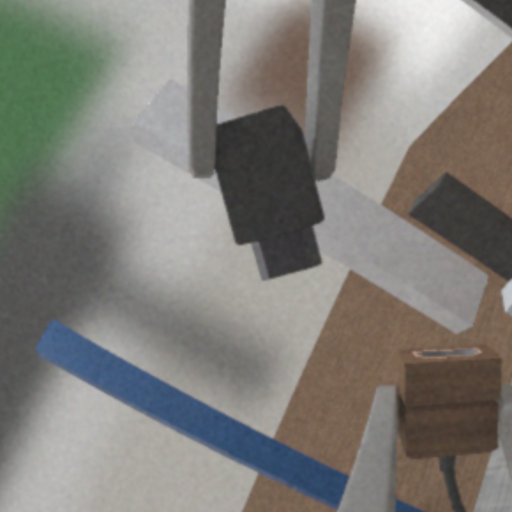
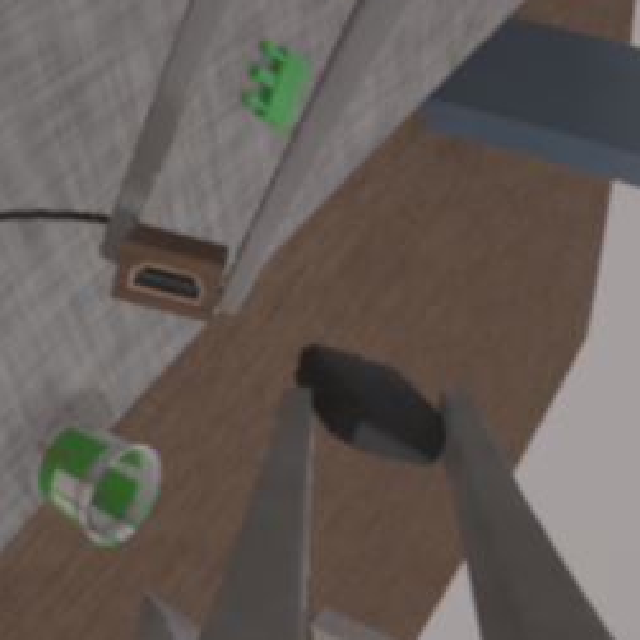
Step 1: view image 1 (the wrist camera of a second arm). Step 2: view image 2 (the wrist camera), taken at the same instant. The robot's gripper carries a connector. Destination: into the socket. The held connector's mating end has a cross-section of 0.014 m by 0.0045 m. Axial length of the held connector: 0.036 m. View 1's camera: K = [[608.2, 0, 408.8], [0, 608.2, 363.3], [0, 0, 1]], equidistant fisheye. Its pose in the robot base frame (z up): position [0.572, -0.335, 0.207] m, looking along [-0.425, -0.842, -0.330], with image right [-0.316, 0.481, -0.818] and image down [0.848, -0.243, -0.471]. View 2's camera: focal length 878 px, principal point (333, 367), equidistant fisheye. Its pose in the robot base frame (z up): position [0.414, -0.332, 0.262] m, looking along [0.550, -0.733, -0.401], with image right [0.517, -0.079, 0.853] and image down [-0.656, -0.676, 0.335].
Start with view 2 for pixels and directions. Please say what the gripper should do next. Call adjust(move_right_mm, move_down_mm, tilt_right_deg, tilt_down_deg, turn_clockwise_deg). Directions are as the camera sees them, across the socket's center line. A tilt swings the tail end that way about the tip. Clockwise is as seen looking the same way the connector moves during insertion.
adjust(-32.9, -11.2, -12, -3, -4)
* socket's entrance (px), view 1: (447, 353)
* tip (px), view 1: (291, 272)
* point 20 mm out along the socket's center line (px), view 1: (447, 267)
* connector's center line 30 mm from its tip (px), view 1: (256, 141)
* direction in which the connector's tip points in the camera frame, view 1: [0.23, 0.92, 0.32]
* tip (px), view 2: (333, 359)
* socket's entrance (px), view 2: (167, 282)
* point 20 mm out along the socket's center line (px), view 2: (156, 306)
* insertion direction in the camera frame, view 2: [-0.08, -0.32, 0.94]
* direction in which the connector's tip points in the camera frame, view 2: [-0.29, -0.36, 0.89]
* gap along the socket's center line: 20.2 mm
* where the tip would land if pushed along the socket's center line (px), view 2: (325, 329)
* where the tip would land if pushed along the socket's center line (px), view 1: (297, 360)
